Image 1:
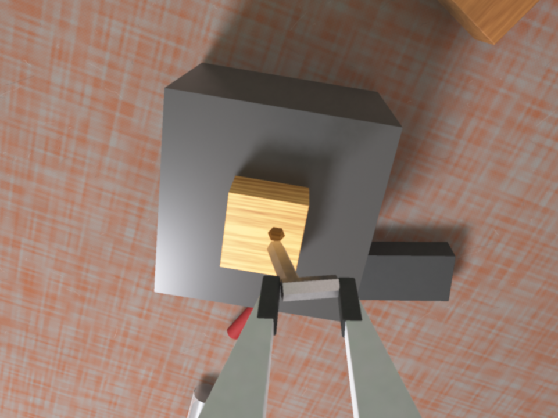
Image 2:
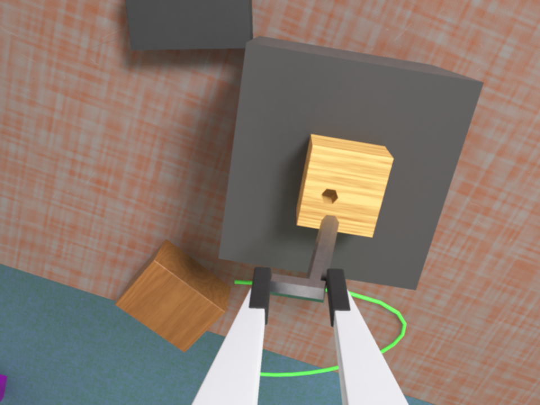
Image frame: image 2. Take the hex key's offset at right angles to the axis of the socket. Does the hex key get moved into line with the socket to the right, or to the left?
right

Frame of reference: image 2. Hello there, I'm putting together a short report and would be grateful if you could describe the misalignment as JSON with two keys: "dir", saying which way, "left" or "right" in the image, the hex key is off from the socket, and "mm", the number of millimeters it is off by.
{"dir": "left", "mm": 2.0}

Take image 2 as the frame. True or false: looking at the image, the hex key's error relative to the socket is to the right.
False

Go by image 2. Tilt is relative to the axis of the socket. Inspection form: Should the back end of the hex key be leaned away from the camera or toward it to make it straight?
The back end should be leaned 8° toward the camera.

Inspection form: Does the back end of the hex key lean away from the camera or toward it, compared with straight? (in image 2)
The back end leans 8° away from the camera.

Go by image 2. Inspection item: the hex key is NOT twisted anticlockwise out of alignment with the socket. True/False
False

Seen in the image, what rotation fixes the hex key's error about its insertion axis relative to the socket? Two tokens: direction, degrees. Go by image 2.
clockwise 9

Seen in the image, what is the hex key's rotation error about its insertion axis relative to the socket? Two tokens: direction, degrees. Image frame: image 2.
anticlockwise 9

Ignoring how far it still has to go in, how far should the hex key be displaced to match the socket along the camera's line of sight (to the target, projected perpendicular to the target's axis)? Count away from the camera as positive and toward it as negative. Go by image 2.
-4.2 mm

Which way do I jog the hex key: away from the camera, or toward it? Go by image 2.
toward

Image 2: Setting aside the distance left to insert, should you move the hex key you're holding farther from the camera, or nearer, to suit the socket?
Nearer

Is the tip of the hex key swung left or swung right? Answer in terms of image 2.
It's swung right.

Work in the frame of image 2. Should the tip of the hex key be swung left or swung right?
It should be swung left.
